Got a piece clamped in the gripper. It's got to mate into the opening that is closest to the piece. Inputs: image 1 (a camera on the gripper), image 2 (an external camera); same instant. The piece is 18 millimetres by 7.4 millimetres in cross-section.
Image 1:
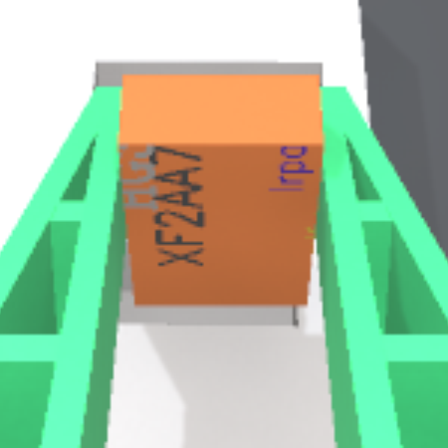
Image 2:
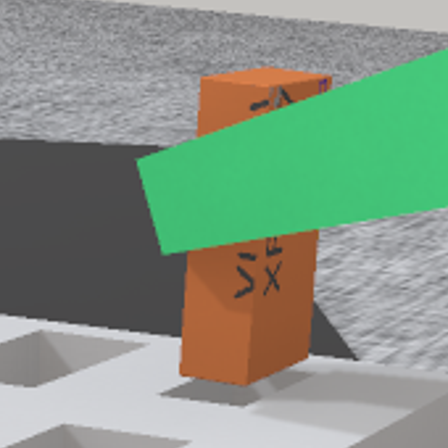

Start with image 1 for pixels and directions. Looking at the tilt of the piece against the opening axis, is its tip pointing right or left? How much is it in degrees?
0°
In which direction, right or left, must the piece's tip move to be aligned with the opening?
left
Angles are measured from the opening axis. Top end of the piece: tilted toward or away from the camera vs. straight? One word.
toward
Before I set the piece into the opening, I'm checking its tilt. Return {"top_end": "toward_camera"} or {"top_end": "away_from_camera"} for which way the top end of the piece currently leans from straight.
{"top_end": "toward_camera"}
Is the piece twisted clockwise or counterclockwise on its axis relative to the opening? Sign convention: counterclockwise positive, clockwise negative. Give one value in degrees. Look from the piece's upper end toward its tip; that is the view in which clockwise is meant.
1
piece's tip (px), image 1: (221, 274)
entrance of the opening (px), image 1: (202, 282)
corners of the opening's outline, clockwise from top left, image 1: (111, 240), (295, 242), (298, 326), (104, 324)
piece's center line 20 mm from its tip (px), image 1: (221, 172)
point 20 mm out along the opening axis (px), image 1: (198, 176)
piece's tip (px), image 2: (245, 367)
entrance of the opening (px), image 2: (238, 384)
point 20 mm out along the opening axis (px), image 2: (246, 193)
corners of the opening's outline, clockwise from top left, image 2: (155, 395), (233, 362), (316, 373), (243, 407)
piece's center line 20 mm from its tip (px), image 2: (260, 178)
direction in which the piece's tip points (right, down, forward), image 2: [-0.11, 0.96, 0.24]
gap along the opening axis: 1 mm
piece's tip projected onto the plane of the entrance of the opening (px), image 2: (244, 380)
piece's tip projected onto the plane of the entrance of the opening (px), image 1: (221, 281)
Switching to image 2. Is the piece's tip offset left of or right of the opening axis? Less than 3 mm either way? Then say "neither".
neither
